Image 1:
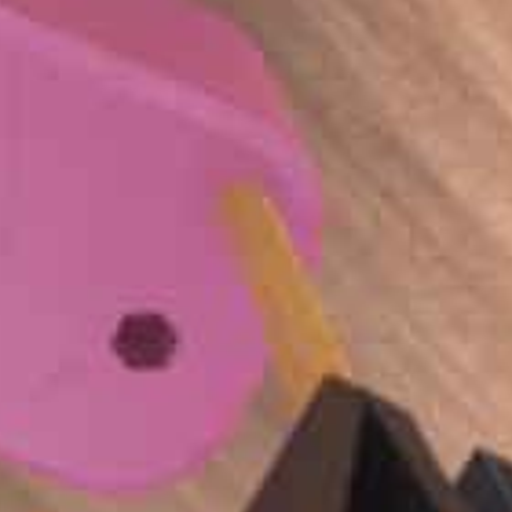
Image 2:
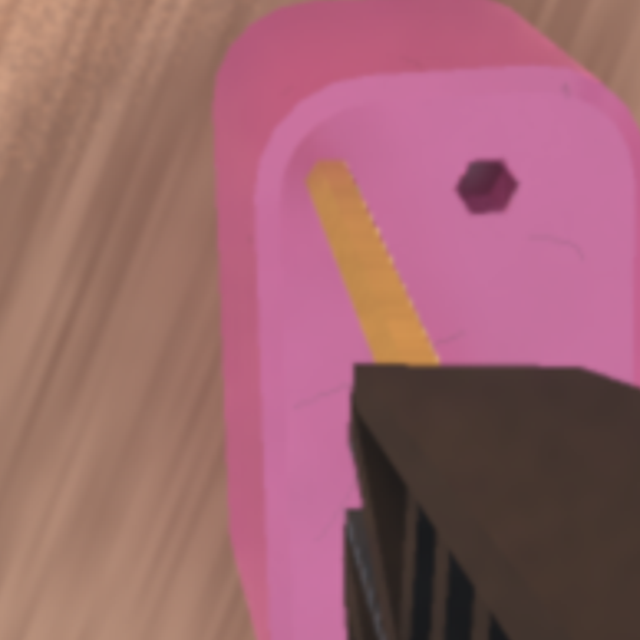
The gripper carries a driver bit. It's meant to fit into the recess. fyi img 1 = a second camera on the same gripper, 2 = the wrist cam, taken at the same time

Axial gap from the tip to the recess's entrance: 0 mm
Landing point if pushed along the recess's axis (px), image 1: (240, 200)
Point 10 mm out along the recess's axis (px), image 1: (160, 420)
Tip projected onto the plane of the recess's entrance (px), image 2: (328, 179)
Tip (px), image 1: (240, 201)
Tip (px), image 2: (329, 180)
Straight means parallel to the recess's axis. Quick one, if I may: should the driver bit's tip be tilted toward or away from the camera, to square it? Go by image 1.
Toward
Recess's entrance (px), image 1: (145, 342)
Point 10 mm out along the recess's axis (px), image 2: (531, 239)
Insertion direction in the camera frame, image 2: [-0.06, -0.20, 0.98]
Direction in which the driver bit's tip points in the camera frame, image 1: [-0.01, -0.21, 0.98]
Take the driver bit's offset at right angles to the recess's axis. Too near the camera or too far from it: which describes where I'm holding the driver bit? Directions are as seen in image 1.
Too near the camera.
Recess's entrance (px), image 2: (487, 187)
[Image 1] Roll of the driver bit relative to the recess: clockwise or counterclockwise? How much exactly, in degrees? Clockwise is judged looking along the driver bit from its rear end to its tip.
Clockwise, 4°
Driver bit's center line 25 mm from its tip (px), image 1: (313, 370)
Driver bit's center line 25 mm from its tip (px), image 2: (394, 333)
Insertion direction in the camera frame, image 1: [0.00, -0.25, 0.97]
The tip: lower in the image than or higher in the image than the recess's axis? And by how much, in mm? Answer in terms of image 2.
Higher, 1 mm
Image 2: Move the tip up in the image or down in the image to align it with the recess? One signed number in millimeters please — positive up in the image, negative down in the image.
-1
